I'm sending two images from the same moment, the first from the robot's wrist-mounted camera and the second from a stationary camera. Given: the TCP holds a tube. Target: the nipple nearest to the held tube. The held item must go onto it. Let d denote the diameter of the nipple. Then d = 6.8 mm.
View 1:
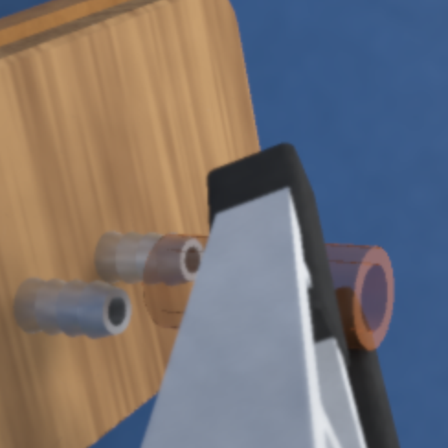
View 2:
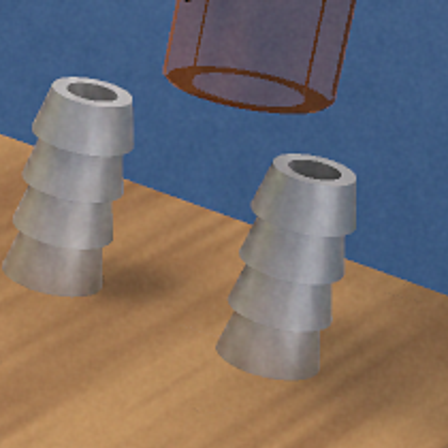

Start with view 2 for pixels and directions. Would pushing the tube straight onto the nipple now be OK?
Not yet. Tilt the tube's rear end 4° nearer to the camera, pivoting on its leading end. Move the tube 5.2 mm to the right. Then guide it straight on.
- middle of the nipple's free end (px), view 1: (117, 311)
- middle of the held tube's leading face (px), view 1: (167, 280)
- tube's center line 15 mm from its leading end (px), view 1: (284, 290)
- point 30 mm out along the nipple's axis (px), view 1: (351, 327)
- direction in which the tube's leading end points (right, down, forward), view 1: [-0.85, -0.05, 0.53]
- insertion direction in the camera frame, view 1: [-0.81, -0.02, 0.59]
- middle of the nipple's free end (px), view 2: (314, 169)
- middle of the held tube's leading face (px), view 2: (247, 89)
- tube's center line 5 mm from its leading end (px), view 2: (263, 11)
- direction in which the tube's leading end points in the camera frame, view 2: [-0.13, 0.92, 0.38]
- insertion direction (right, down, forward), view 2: [-0.14, 0.88, 0.45]
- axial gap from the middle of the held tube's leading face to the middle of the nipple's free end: 4.2 mm
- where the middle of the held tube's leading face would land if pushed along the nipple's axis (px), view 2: (232, 152)
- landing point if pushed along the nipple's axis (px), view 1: (137, 279)
